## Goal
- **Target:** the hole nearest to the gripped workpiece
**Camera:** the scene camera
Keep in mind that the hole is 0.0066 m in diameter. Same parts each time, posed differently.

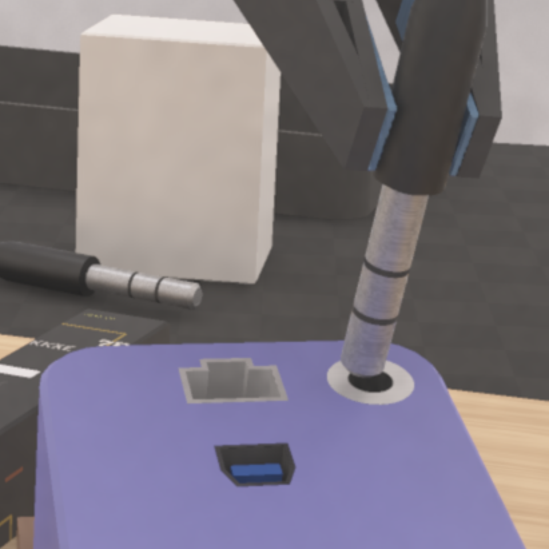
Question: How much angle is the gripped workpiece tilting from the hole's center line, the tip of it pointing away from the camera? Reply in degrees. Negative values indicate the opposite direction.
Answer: -2

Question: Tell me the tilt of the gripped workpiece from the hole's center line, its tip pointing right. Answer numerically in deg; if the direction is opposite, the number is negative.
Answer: -6

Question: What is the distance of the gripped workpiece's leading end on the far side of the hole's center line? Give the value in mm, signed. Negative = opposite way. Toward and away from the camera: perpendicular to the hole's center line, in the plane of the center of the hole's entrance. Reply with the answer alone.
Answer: -0.6
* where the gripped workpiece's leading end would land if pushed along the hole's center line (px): (359, 381)
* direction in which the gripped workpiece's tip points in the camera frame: [-0.22, 0.88, 0.41]

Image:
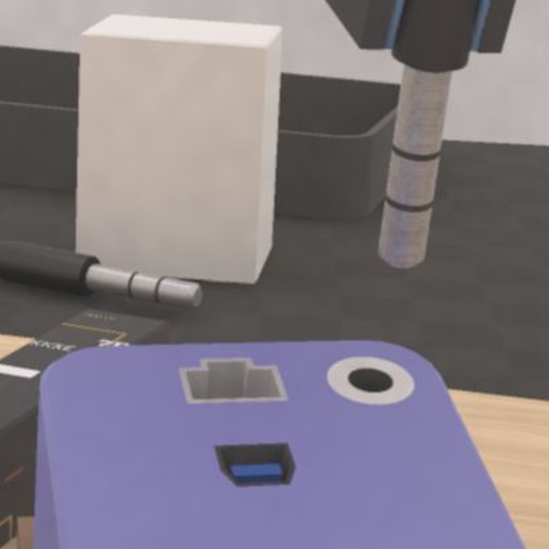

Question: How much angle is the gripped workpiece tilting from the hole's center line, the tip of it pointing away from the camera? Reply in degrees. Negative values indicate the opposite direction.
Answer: 0

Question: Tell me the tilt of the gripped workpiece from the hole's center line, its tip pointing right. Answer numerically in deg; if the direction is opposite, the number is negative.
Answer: 0

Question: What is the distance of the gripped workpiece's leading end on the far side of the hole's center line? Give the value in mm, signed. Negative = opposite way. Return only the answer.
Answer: 0.6
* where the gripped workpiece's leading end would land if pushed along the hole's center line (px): (383, 379)
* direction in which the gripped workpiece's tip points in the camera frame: [-0.12, 0.89, 0.45]

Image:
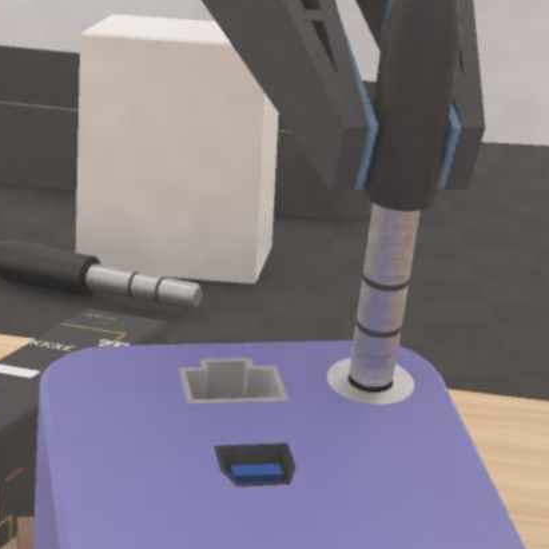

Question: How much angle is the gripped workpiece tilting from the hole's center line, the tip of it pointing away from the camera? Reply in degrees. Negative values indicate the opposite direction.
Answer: 2

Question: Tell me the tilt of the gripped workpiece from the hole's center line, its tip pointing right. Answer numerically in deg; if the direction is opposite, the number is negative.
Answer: 0

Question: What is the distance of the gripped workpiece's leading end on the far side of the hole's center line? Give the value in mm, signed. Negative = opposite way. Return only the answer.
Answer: 0.0
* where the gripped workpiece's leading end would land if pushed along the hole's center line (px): (370, 380)
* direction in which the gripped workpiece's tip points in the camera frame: [-0.13, 0.87, 0.48]
